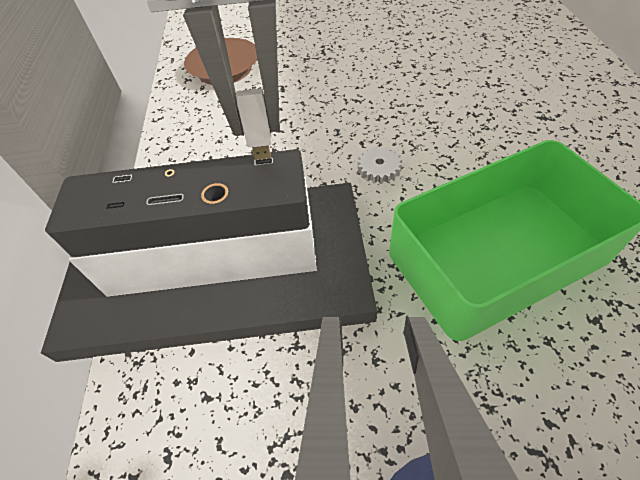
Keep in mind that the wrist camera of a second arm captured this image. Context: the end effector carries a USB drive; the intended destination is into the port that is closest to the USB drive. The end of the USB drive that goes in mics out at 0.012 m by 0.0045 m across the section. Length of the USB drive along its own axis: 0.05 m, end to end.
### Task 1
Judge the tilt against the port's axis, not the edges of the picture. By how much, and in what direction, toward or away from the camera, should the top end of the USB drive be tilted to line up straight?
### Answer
8° toward the camera
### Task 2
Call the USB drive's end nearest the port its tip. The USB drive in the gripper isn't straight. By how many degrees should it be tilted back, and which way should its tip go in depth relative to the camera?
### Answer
8°, tip away from the camera
